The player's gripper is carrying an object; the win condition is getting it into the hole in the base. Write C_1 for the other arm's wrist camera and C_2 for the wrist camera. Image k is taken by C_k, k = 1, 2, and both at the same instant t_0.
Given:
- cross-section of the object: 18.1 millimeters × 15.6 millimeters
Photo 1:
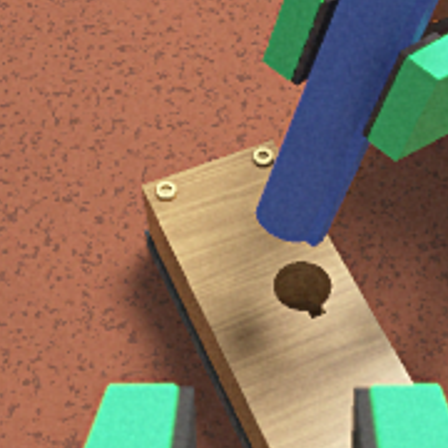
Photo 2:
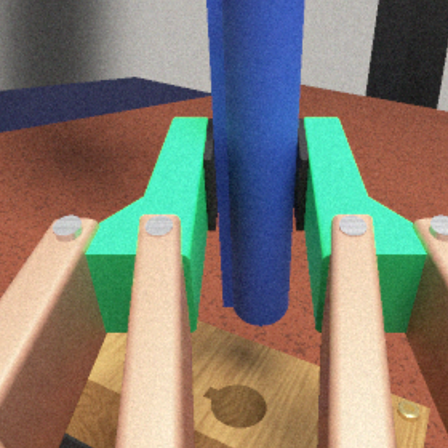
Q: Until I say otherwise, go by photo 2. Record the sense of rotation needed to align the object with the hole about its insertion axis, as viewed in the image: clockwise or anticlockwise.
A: clockwise
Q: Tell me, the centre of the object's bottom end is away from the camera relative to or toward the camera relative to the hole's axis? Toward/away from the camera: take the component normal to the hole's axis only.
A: away
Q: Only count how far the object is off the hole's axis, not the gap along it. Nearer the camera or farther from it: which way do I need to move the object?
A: Nearer the camera.
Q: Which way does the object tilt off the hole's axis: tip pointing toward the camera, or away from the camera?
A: away
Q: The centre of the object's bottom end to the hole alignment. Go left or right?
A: left
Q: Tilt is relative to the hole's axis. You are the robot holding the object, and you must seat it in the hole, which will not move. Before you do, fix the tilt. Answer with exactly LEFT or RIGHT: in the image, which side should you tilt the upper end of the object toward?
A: RIGHT
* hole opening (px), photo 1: (302, 285)
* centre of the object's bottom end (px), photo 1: (286, 219)
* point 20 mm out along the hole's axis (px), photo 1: (305, 243)
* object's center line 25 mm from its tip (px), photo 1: (321, 139)
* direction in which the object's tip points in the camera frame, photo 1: [-0.31, 0.62, 0.72]
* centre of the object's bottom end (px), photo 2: (260, 301)
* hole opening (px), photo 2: (238, 405)
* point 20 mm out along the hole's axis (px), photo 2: (244, 343)
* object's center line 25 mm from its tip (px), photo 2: (261, 237)
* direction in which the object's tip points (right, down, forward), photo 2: [0.00, 0.84, 0.54]
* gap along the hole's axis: 30.9 mm
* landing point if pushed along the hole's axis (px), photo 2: (250, 396)
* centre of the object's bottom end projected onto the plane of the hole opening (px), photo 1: (283, 287)
